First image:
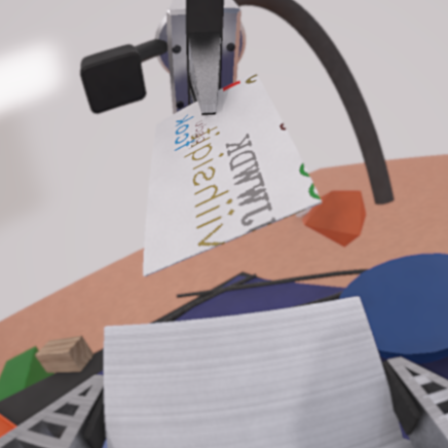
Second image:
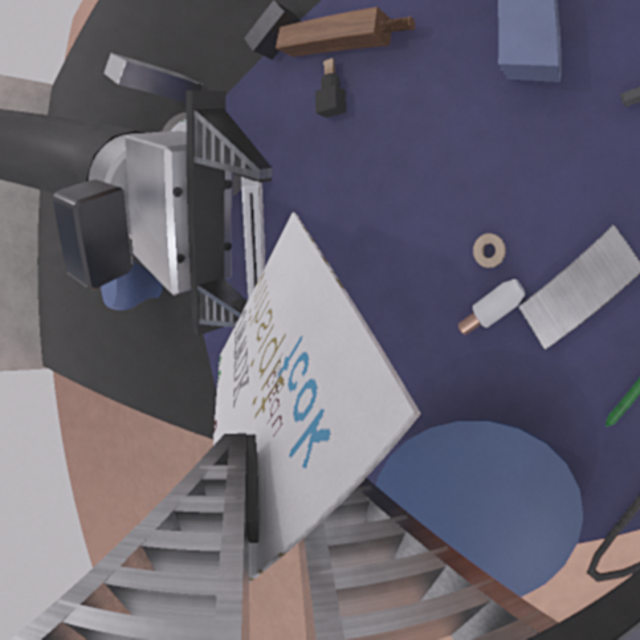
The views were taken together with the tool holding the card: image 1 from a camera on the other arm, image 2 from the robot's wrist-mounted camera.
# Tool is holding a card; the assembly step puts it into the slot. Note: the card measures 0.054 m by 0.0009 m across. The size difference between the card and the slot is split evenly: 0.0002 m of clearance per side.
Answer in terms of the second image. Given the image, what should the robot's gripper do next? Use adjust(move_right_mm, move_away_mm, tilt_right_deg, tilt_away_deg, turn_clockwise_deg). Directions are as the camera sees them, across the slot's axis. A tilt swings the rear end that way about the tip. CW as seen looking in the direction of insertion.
adjust(0.1, 0.1, -2, 0, -28)
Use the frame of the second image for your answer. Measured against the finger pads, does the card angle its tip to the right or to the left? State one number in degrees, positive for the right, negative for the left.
-2
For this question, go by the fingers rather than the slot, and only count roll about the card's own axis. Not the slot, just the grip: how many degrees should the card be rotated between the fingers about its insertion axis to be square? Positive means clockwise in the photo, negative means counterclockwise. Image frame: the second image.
-28°
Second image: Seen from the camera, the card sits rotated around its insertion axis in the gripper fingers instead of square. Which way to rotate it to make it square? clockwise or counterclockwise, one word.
counterclockwise
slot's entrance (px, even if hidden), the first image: (236, 319)
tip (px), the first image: (224, 243)
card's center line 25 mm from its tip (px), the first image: (214, 180)
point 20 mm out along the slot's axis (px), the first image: (224, 246)
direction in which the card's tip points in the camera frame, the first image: [0.18, 0.78, -0.60]
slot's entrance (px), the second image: (255, 267)
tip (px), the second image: (255, 290)
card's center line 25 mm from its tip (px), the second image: (258, 329)
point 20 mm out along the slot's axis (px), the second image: (255, 288)
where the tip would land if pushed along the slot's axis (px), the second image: (254, 266)
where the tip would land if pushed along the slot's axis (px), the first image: (235, 319)
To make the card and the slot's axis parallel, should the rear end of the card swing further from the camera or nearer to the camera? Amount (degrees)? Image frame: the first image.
nearer, 2°
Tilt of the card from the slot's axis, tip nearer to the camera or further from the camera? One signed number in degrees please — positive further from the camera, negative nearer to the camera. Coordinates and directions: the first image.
-2
